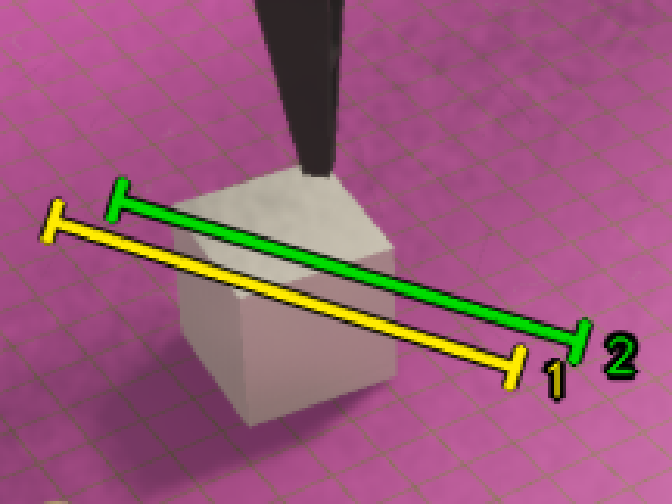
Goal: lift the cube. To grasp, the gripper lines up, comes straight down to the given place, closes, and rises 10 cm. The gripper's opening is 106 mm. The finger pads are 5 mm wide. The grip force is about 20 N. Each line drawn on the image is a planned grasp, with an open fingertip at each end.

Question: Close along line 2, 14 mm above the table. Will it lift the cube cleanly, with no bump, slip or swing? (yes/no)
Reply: no
